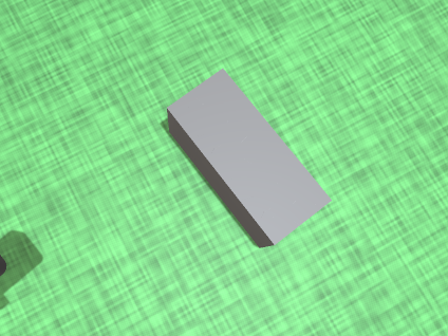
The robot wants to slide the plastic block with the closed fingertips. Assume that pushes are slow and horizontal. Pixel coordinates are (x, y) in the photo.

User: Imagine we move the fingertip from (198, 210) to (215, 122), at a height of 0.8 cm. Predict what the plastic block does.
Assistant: It slides, and turns clockwise by about 35° (seen from above).
